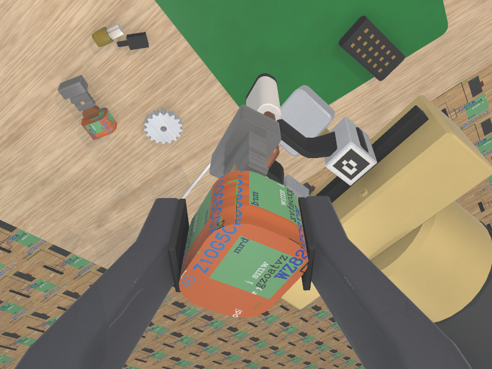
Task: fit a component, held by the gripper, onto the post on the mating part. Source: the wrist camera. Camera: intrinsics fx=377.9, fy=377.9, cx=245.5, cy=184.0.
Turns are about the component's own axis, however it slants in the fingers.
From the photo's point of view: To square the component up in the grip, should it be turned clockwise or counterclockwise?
counterclockwise

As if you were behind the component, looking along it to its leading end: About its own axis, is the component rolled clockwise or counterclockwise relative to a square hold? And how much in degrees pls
clockwise, 29.6 degrees
